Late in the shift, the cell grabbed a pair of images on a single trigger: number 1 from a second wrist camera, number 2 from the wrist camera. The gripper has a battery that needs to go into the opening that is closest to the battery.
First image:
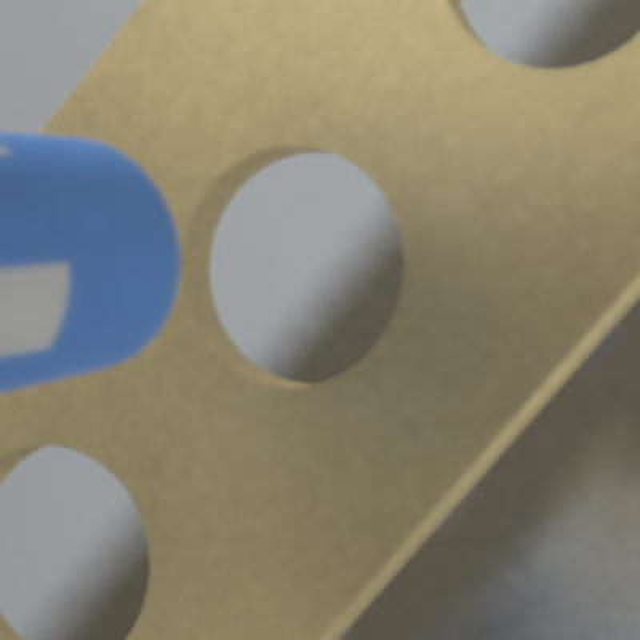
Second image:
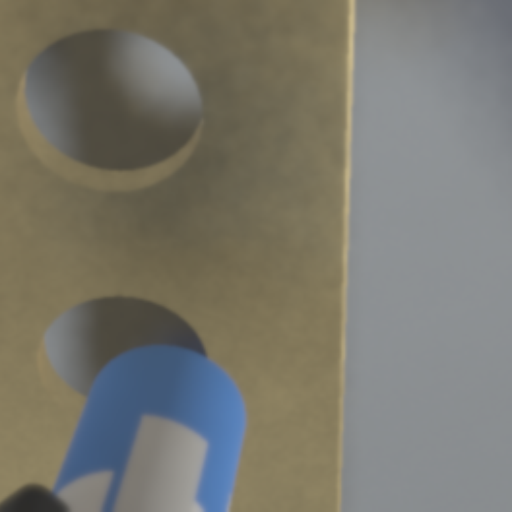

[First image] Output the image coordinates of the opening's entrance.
x=289, y=266
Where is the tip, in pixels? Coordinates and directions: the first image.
x=78, y=255
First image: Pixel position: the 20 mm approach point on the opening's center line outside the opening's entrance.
x=94, y=248
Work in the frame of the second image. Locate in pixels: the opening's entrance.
x=123, y=365
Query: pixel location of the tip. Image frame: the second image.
x=167, y=410
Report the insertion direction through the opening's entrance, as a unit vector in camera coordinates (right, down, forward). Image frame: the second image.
[0.00, -0.38, 0.93]
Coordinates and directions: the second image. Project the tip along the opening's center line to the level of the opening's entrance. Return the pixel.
x=180, y=326
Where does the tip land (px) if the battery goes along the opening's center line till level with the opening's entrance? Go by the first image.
x=191, y=264
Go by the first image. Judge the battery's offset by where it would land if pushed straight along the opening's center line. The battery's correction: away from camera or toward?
Toward the camera.
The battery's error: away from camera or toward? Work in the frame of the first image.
Away from the camera.
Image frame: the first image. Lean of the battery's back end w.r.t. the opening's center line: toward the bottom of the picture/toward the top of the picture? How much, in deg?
Down, 6 degrees
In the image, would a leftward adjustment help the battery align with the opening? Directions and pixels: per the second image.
Yes
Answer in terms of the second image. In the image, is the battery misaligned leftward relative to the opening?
No
